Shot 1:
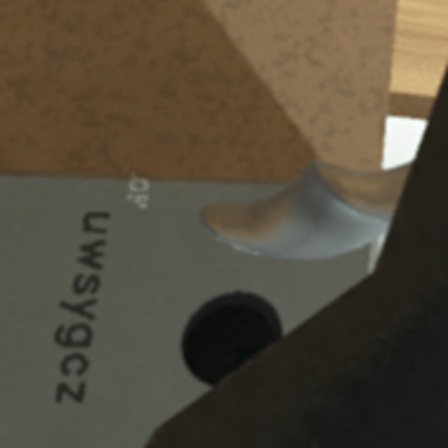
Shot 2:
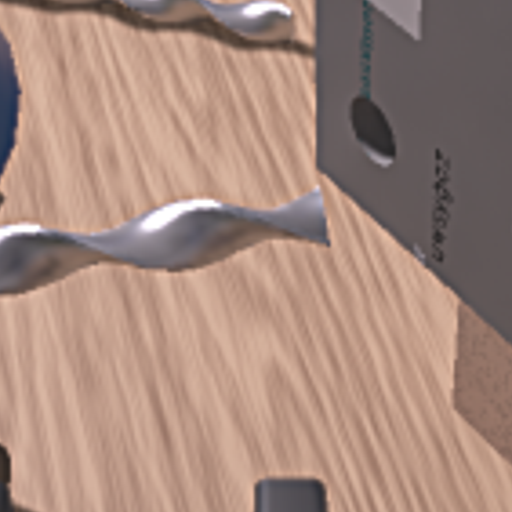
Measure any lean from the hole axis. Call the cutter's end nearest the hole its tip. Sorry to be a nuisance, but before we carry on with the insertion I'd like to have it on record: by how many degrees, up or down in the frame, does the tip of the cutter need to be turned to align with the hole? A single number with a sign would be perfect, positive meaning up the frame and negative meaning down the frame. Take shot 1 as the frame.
+2°
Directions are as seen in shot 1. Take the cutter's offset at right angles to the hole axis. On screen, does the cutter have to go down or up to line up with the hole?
Down
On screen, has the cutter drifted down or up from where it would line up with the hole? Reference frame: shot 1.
Up
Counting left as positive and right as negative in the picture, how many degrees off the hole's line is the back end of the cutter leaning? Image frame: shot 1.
-27°
